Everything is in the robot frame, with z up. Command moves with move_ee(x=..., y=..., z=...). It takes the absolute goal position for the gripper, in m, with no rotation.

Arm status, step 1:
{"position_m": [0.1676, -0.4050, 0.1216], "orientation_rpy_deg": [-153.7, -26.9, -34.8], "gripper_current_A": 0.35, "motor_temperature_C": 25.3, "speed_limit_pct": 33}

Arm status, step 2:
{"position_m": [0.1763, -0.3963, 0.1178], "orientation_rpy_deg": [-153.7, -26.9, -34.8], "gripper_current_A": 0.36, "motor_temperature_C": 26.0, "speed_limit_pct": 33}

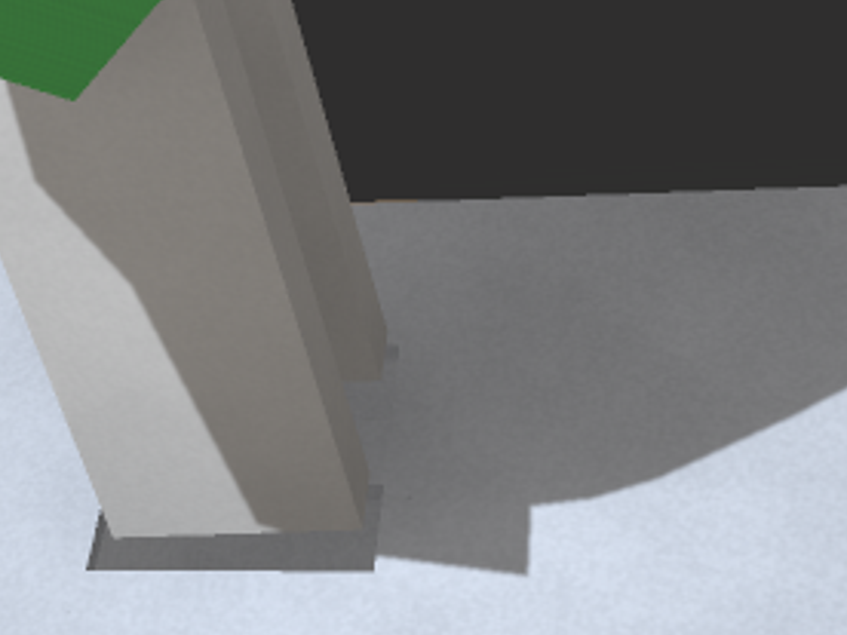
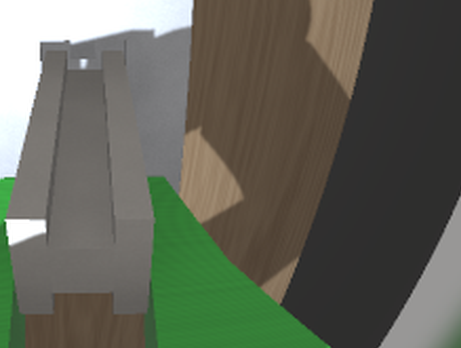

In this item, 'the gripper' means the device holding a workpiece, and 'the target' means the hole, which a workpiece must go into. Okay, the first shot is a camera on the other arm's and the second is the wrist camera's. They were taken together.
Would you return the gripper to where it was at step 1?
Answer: move_ee(x=0.1676, y=-0.4050, z=0.1216)
